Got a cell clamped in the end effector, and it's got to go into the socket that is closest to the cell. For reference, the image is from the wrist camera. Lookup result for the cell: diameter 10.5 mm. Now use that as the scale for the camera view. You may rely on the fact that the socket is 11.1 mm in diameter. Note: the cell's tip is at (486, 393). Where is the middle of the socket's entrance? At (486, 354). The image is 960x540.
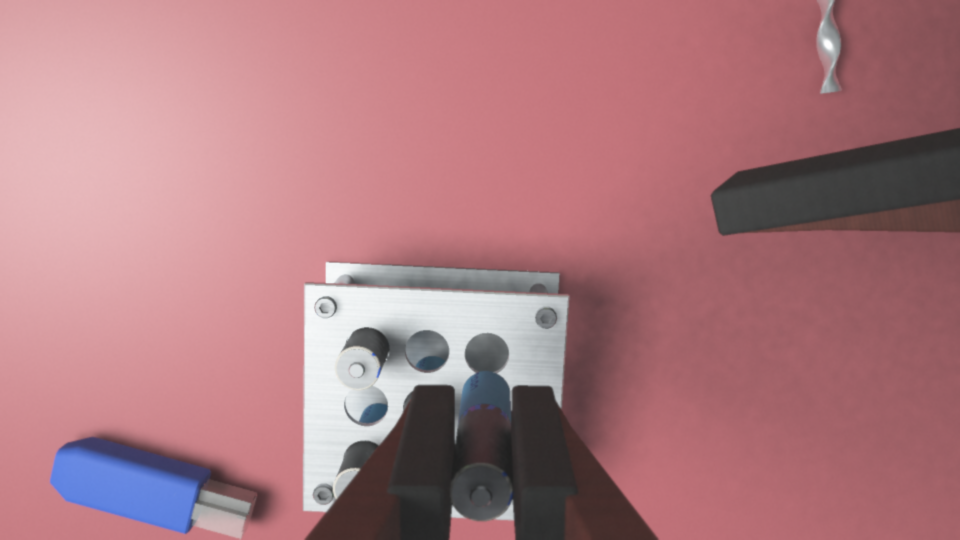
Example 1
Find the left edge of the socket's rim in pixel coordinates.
(464, 354)
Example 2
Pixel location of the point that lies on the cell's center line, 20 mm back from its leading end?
(484, 432)
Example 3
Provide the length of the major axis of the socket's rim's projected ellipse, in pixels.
45 px
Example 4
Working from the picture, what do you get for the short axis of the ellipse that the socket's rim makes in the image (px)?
43 px
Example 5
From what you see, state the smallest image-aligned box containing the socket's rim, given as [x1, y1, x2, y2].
[464, 332, 509, 375]
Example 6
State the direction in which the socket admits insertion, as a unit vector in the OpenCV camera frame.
[0.00, -0.19, 0.98]
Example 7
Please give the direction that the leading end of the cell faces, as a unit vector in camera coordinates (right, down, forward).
[0.02, -0.22, 0.98]
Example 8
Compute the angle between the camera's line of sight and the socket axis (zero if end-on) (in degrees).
17°
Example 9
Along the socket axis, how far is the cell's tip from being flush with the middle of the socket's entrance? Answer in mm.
26 mm
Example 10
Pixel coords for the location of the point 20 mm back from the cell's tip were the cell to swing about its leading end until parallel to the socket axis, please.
(486, 429)
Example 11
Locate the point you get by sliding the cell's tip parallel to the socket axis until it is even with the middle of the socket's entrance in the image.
(486, 356)
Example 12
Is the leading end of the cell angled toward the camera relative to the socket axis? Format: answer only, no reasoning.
yes
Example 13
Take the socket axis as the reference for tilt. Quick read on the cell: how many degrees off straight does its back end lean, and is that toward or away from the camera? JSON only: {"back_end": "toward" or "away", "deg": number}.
{"back_end": "away", "deg": 2}
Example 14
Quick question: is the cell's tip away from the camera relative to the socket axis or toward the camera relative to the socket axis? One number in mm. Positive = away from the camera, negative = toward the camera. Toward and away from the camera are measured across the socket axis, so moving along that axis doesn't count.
1
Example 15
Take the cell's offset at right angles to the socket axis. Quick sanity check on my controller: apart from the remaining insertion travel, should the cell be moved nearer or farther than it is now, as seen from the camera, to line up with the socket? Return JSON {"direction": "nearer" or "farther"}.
{"direction": "nearer"}
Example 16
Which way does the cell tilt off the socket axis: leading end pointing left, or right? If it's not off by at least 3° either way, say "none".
none
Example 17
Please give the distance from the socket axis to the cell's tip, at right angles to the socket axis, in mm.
1 mm
